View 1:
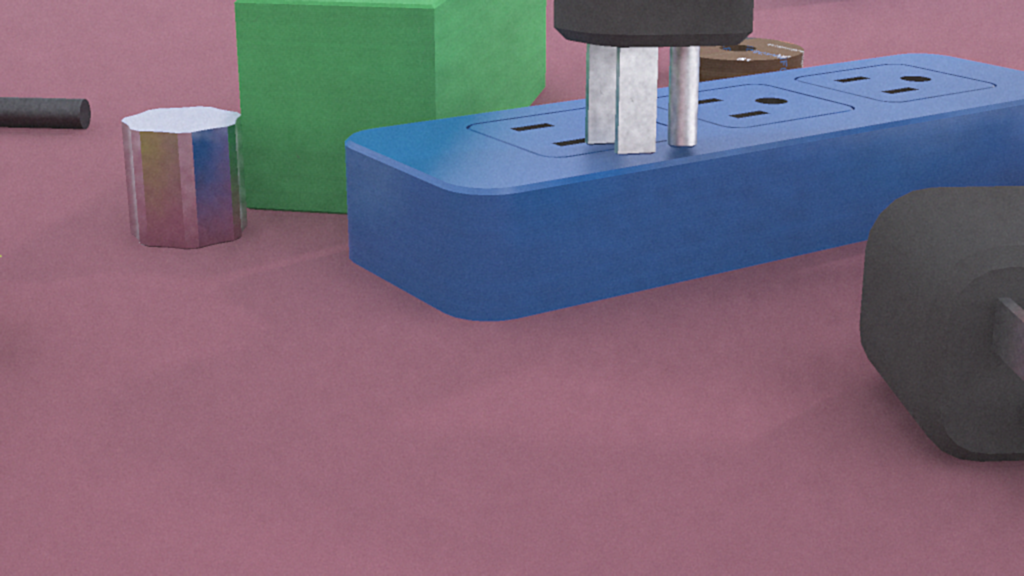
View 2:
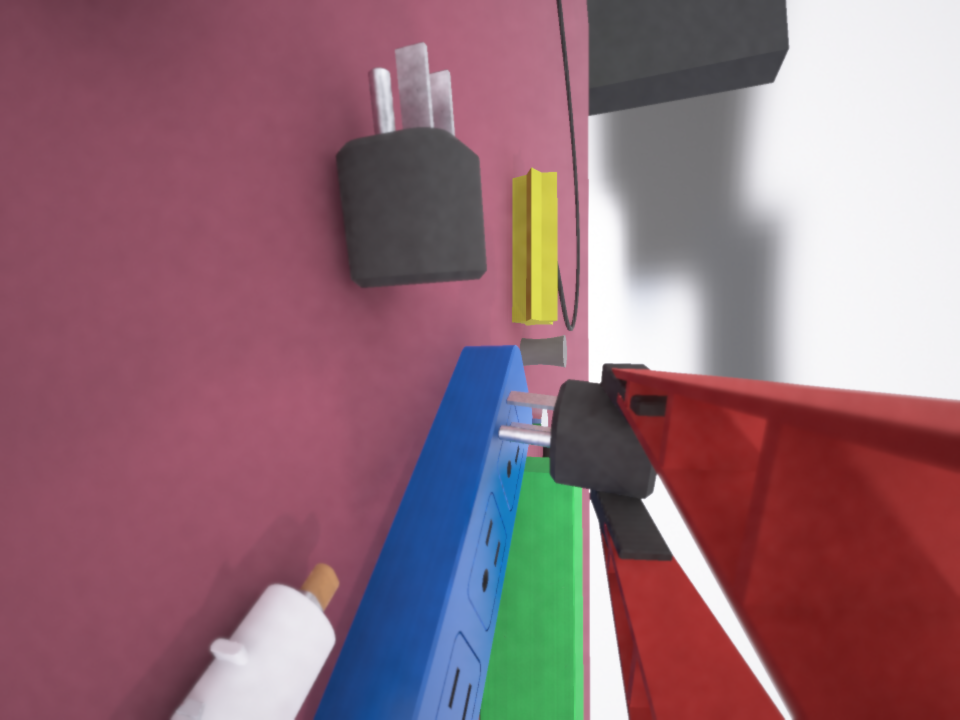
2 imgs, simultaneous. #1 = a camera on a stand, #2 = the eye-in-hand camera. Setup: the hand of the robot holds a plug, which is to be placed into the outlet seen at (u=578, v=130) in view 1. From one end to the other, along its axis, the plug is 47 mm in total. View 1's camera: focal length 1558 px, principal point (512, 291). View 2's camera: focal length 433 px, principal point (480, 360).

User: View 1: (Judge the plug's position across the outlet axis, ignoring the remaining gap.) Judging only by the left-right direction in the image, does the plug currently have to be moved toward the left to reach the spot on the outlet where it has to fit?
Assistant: Yes

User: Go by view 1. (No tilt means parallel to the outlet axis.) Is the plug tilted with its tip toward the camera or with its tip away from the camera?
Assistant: It's tilted 6° with its tip toward the camera.

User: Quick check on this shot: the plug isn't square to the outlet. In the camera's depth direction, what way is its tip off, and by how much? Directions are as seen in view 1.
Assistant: Toward the camera, 6°

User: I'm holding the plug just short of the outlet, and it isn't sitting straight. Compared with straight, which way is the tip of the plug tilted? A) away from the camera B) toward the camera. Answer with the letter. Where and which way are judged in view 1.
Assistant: B

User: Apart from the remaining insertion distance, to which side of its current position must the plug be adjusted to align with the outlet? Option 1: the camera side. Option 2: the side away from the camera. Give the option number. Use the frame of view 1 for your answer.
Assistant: 2

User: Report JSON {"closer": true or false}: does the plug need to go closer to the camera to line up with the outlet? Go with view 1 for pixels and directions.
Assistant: {"closer": false}
